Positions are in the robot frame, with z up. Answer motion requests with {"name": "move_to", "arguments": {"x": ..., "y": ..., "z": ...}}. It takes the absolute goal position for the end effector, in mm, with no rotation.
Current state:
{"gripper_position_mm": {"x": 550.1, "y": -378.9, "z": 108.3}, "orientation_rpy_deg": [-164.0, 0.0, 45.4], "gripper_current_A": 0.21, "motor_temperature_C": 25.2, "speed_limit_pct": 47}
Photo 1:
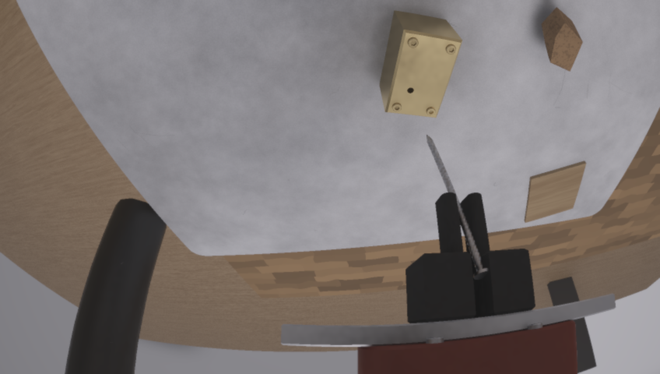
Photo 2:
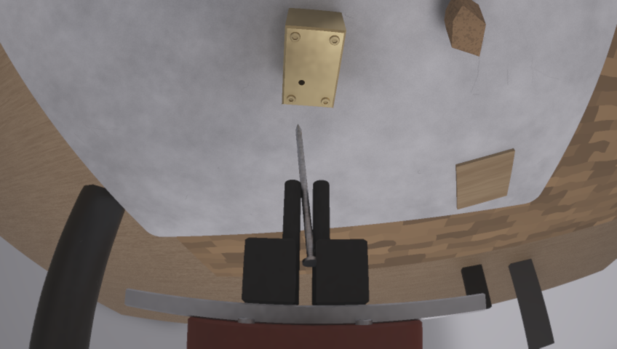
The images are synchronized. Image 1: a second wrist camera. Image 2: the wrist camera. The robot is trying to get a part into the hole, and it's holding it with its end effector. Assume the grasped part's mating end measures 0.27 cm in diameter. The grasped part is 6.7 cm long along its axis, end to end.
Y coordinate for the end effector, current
-378.9

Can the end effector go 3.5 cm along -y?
{"name": "move_to", "arguments": {"x": 550.1, "y": -413.9, "z": 108.3}}

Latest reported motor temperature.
25.2 C

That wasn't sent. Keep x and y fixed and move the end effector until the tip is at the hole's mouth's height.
{"name": "move_to", "arguments": {"x": 550.1, "y": -378.9, "z": 67.2}}
